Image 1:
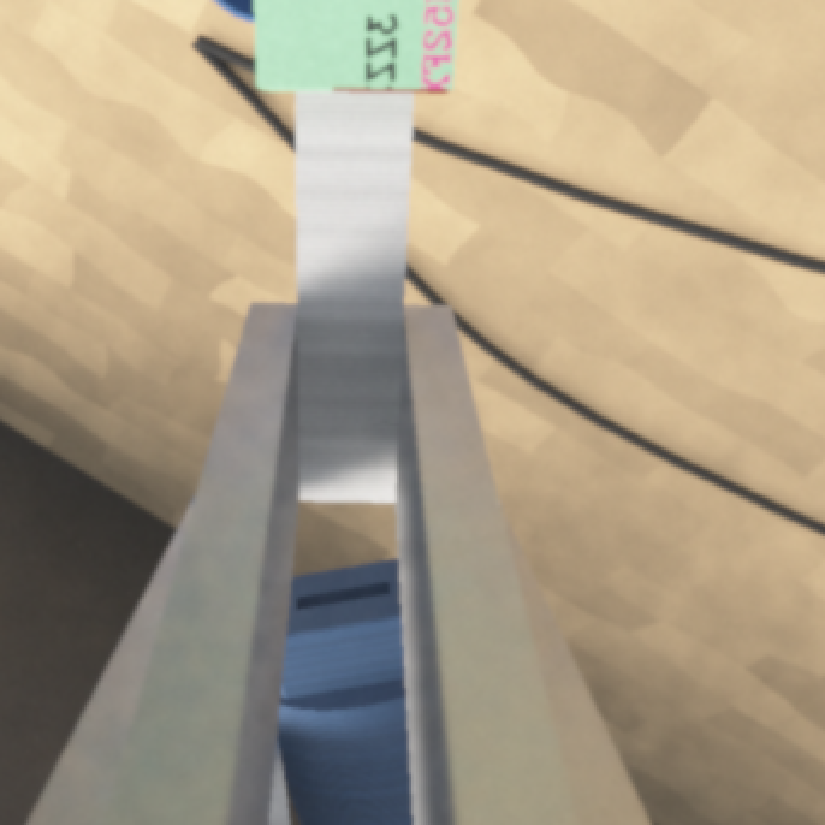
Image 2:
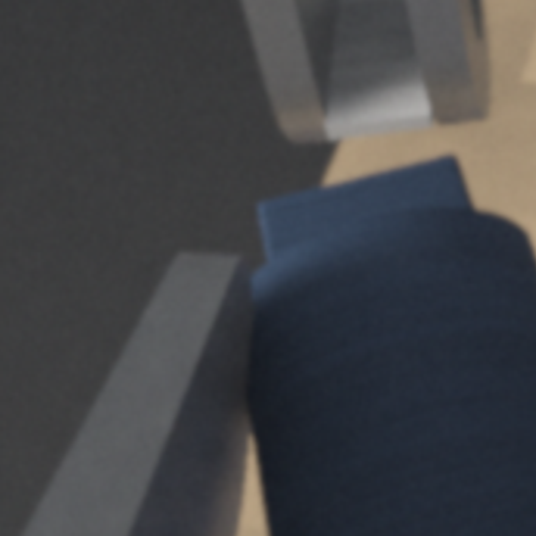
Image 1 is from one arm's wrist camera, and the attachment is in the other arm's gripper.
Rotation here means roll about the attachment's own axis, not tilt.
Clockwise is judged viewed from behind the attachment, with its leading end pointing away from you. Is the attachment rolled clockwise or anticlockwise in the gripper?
anticlockwise
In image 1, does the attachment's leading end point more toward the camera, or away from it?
toward
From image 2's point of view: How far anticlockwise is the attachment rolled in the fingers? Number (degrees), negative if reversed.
11
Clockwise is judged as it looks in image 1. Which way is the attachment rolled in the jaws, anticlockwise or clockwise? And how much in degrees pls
clockwise, 11°
